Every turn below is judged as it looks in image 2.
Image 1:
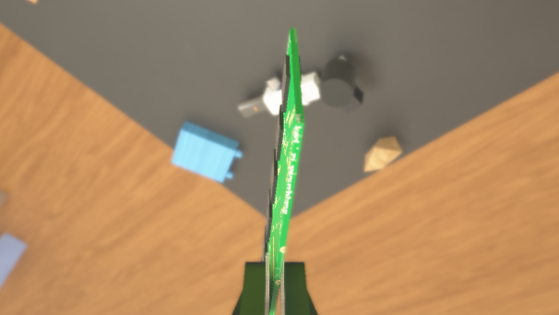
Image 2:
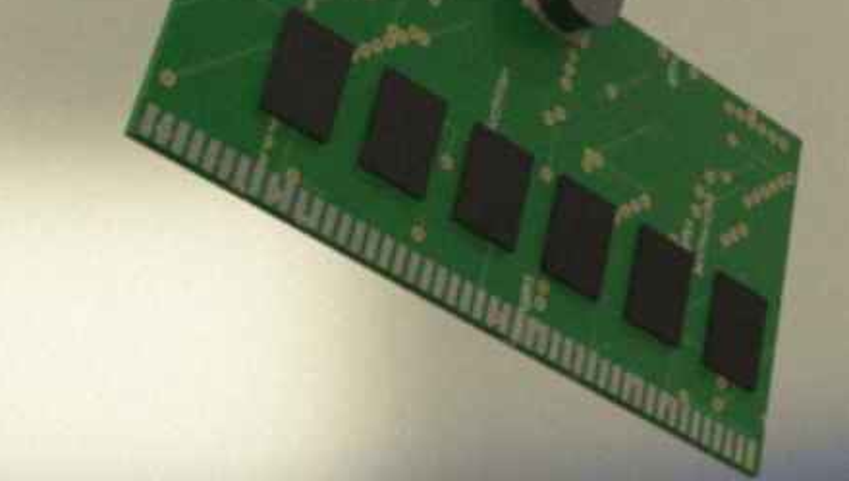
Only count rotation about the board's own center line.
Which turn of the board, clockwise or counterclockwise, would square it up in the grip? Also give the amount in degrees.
Clockwise, 6°
